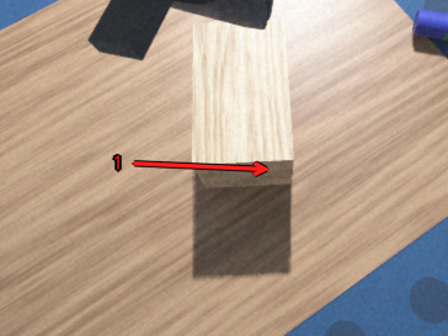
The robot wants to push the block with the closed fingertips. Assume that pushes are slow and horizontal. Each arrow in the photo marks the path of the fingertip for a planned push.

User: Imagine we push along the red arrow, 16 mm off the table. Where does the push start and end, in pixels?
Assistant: From (135, 163) to (265, 169)

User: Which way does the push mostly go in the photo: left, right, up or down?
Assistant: right

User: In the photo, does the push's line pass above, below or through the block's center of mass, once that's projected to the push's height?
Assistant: Below it

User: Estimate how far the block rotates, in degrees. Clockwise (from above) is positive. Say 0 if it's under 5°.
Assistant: -45
